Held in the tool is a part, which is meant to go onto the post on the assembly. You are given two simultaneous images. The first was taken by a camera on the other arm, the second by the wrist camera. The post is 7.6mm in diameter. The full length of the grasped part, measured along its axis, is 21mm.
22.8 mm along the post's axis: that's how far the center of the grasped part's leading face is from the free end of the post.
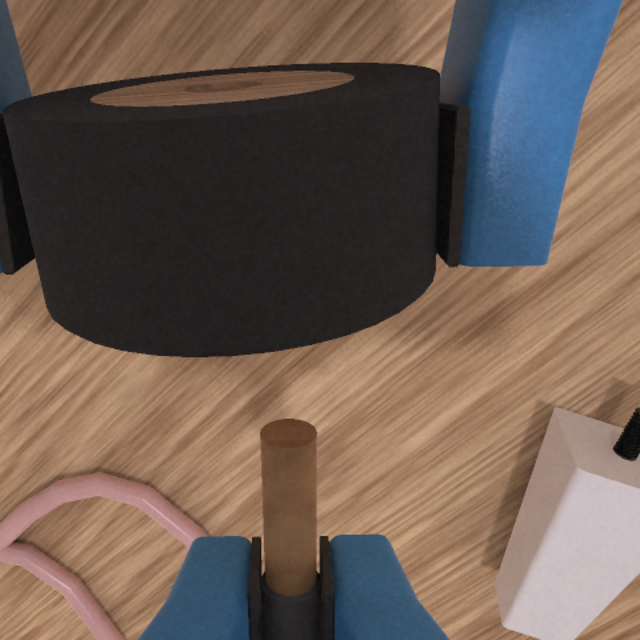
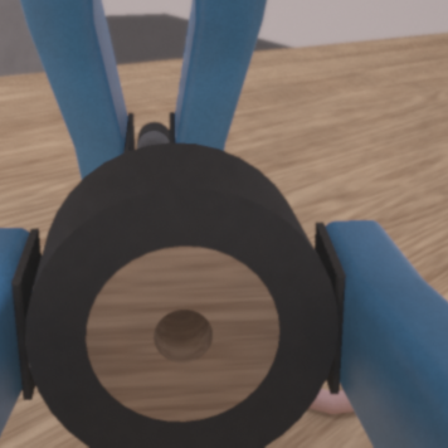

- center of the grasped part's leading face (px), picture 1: (242, 278)
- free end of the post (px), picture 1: (288, 432)
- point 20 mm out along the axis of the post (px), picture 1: (286, 292)
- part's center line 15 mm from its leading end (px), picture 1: (228, 147)
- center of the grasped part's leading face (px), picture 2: (174, 266)
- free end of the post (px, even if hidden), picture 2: (148, 224)
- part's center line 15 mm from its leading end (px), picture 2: (180, 313)
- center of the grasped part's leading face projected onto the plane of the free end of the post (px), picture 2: (173, 212)
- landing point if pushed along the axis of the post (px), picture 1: (249, 443)

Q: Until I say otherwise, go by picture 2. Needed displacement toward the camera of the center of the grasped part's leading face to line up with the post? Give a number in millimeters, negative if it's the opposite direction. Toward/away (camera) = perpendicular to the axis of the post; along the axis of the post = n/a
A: -2.8

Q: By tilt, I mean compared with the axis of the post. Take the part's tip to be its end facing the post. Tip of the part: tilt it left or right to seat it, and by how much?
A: Right by 3°
